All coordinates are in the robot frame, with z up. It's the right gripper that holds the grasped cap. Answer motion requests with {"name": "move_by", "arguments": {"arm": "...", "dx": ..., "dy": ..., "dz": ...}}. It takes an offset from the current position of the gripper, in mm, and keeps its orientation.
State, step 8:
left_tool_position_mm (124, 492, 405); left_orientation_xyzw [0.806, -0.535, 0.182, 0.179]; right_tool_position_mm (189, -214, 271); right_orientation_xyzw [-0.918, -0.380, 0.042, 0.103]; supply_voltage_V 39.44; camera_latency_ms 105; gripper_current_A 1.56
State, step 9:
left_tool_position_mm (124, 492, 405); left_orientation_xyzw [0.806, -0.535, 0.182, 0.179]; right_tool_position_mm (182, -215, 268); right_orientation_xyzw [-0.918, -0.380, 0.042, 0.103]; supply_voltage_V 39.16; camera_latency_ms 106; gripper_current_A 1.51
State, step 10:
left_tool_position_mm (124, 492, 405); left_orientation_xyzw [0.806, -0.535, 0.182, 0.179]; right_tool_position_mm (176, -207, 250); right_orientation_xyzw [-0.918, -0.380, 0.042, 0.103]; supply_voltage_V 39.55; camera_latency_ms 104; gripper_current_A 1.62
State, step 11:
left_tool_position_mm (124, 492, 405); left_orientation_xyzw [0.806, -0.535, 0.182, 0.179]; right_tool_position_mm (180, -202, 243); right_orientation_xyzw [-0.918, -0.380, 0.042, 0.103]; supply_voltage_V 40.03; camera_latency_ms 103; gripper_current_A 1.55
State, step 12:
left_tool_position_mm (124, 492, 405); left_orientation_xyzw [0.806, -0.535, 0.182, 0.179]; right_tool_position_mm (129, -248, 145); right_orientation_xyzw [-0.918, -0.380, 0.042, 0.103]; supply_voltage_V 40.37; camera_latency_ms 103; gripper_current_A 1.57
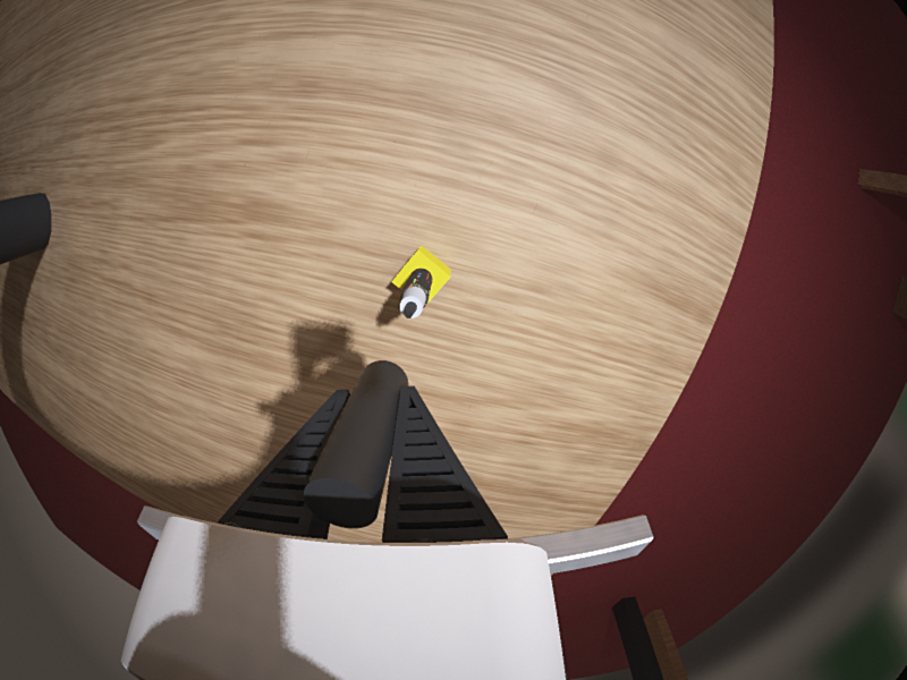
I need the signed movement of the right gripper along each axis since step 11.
(-51, -46, -98)

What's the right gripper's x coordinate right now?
129 mm

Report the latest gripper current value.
1.57 A
